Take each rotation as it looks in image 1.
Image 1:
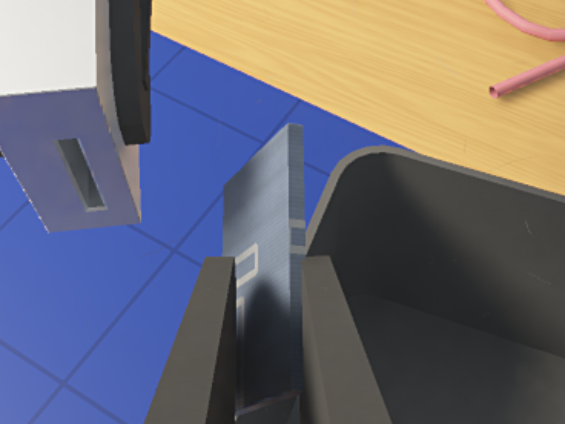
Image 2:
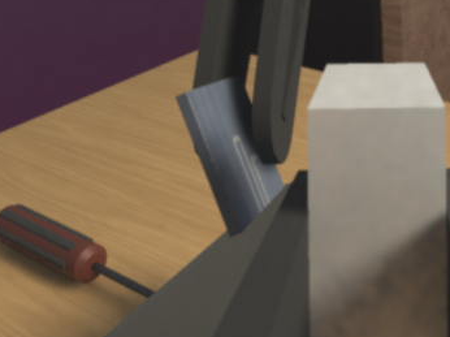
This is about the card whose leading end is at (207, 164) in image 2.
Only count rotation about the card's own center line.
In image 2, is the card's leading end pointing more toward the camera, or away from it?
Toward

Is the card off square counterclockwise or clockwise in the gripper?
Clockwise

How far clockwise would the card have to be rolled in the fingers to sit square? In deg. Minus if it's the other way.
-21.8
